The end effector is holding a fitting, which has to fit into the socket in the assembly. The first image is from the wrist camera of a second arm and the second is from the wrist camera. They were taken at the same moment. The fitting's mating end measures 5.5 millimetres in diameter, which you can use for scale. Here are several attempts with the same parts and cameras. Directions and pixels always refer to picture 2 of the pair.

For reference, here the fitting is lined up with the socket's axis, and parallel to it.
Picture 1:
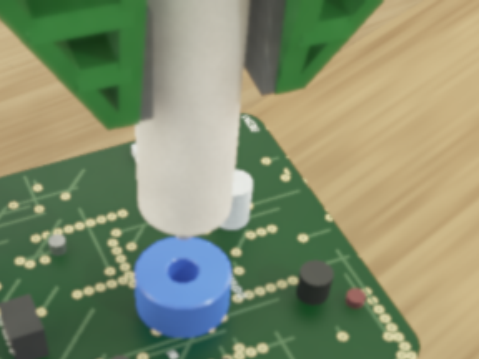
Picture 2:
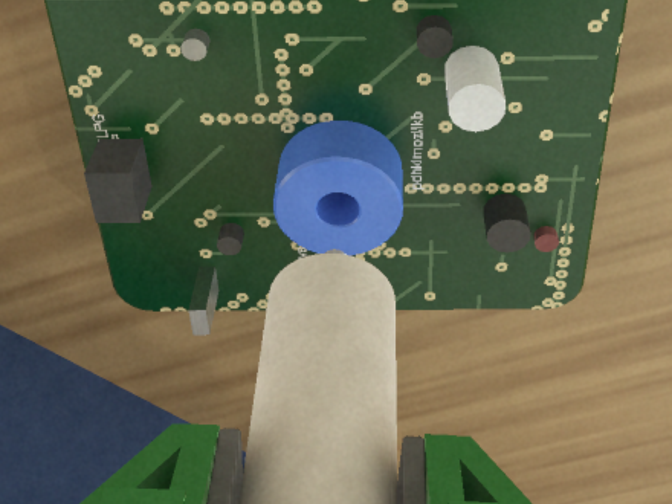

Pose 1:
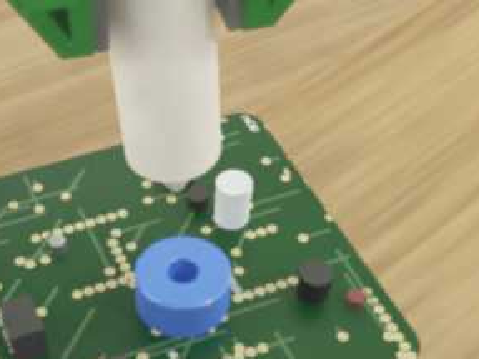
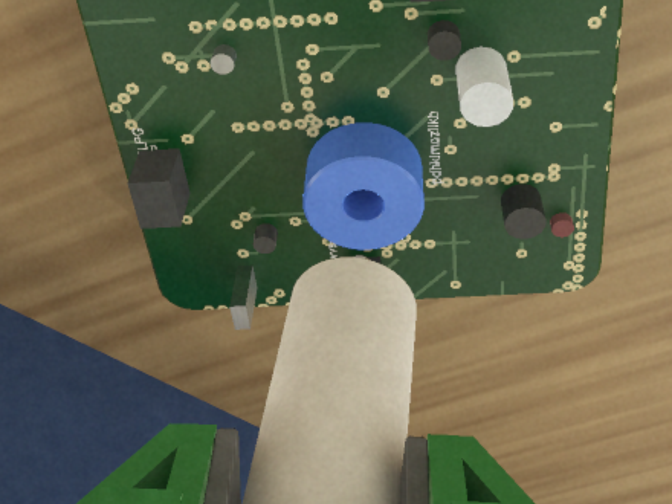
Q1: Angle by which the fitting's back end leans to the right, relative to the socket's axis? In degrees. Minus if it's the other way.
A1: -5

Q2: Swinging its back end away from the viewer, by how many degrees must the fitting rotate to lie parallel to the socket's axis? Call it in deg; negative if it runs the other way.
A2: +2

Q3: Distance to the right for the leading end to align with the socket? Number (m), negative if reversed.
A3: +0.0002

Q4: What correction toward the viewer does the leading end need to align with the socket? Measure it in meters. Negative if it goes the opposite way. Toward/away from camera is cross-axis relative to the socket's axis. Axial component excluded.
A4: -0.0042
